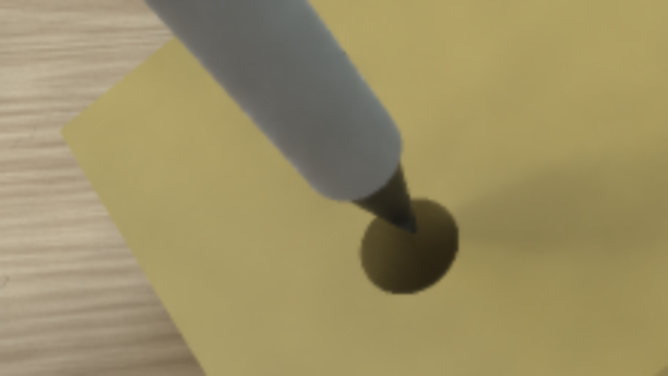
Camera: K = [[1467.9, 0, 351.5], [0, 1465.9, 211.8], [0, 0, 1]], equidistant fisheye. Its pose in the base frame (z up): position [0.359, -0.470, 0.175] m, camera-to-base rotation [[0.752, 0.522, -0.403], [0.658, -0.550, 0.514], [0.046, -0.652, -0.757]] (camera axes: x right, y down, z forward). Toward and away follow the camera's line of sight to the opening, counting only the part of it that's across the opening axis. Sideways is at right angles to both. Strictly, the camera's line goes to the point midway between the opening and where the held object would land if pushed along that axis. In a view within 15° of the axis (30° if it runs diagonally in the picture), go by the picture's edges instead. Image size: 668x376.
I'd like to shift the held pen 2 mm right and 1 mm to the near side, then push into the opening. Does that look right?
Not yet. That move goes the wrong way. Tilt the held pen's rear end 3° to the far side, pivoting on its leading end. Shift the held pen 2 mm left and 1 mm to the near side. Then push it straight in.

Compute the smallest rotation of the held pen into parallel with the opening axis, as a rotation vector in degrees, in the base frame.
[0, -3, -1]

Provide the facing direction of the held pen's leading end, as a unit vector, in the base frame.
[0.10, 0.45, -0.89]

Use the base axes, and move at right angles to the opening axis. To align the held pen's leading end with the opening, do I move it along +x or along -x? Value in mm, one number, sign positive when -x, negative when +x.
-1

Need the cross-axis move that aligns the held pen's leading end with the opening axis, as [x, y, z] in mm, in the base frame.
[0.7, -1.6, -0.7]

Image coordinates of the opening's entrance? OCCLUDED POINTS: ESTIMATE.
[409, 245]

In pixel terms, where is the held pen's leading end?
[413, 229]

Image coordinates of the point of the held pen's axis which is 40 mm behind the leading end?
[278, 61]

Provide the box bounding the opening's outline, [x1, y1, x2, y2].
[360, 198, 459, 294]

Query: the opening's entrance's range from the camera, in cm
16.2 cm

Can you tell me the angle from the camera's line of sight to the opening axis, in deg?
31°

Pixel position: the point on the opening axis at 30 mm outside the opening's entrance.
[301, 121]

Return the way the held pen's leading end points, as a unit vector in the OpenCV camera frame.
[0.33, 0.38, 0.87]

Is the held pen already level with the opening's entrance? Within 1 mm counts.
yes

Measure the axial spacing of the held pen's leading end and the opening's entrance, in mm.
0 mm

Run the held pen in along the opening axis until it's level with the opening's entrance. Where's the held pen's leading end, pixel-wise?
[413, 230]

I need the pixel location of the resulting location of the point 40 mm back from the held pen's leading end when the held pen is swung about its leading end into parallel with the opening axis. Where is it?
[262, 49]
